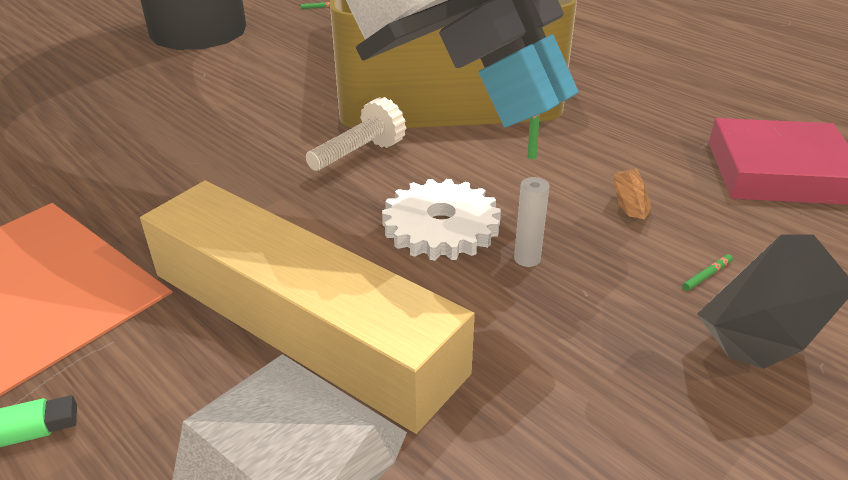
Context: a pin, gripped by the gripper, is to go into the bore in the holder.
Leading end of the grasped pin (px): (532, 156)
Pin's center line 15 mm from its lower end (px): (534, 127)
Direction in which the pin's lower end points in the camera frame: [0.04, 0.76, 0.65]
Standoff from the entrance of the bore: 13 mm
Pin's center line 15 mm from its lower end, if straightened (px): (535, 126)
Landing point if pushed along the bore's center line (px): (529, 182)
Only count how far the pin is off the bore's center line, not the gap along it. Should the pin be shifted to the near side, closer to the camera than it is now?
Yes
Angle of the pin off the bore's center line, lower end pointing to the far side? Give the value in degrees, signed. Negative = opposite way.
+3
